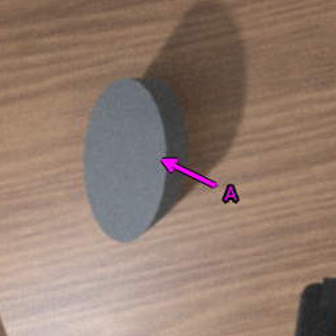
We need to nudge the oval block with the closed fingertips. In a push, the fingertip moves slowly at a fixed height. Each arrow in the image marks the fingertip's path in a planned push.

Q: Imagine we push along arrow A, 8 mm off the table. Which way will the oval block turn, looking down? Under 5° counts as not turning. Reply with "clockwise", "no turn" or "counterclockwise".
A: no turn

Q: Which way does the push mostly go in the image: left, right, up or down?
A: left

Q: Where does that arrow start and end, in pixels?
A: From (214, 185) to (164, 160)
